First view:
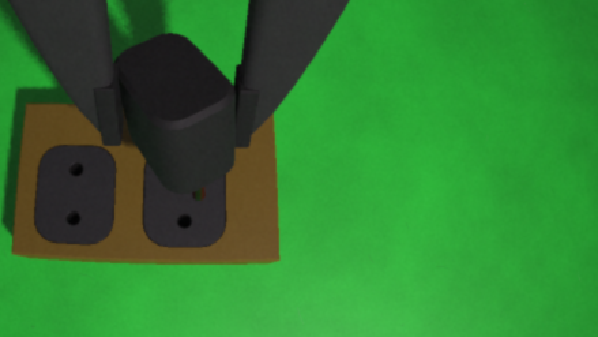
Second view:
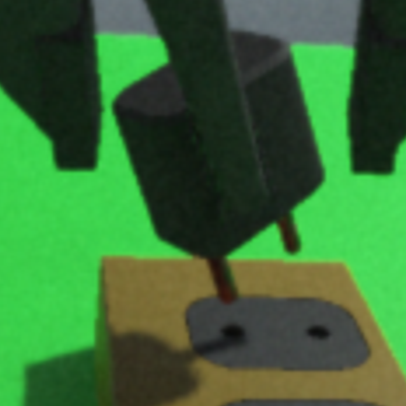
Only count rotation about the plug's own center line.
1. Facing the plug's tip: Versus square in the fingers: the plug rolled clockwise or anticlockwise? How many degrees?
30 degrees clockwise
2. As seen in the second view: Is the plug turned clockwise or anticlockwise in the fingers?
Anticlockwise
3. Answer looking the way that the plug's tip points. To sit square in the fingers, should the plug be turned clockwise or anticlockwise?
Clockwise
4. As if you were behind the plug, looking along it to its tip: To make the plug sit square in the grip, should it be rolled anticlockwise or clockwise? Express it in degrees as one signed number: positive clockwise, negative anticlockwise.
30
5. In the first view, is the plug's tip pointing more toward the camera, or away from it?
Away
